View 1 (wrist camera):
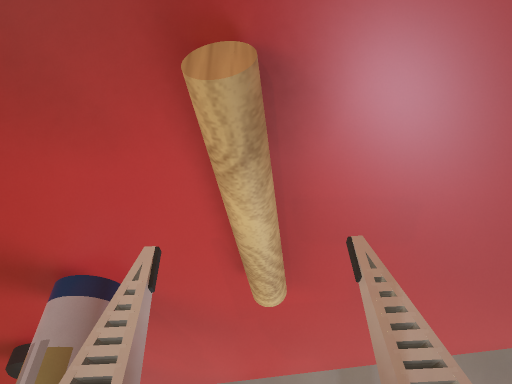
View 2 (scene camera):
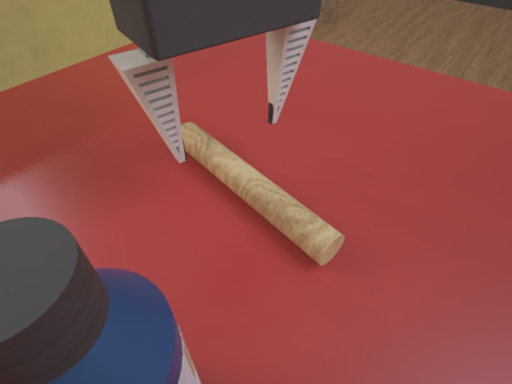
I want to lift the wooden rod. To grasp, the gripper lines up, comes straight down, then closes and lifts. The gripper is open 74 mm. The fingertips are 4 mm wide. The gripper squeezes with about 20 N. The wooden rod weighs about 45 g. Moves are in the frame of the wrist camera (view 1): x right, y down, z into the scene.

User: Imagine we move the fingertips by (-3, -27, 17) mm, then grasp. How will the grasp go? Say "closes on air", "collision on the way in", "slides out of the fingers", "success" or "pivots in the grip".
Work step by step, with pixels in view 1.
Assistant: Open fingertips: (164, 182) and (328, 174)
Their height above the table: 8 mm
Way in: clear.
The fingers overlap it by 16 mm from their tips.
Width at the pads: 24 mm
Once gripped, the pads press on it about 5° from head-on.
Weight: about 45 g
Center of mass: (253, 218), 26 mm horizontally from the middle of where it's gripped
The pads can hold that.
Answer: success
